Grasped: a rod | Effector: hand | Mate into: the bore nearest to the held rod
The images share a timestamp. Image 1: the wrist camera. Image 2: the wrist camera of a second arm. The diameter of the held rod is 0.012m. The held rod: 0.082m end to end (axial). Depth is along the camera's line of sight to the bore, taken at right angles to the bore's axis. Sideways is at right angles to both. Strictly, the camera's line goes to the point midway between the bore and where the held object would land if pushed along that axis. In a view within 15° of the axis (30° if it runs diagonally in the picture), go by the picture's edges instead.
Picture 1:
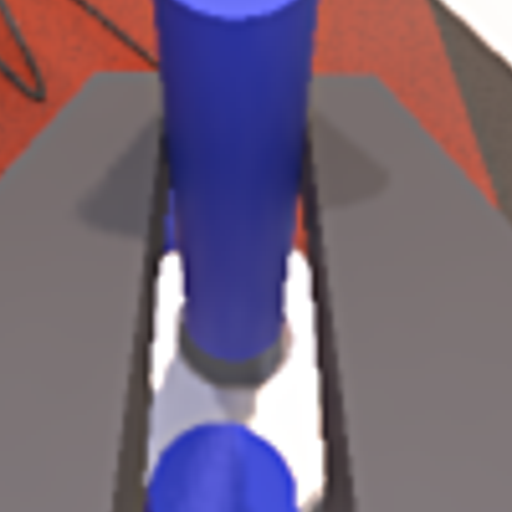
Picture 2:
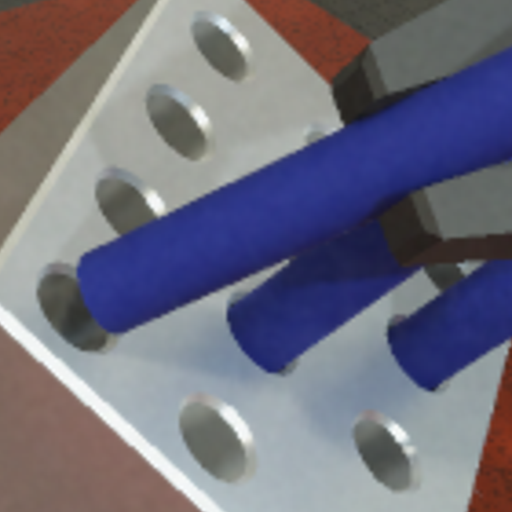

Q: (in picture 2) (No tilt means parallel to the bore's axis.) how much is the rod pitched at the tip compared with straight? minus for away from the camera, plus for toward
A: +7°
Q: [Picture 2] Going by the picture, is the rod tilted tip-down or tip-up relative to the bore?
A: tip-up
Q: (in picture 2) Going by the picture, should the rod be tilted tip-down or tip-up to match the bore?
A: tip-down
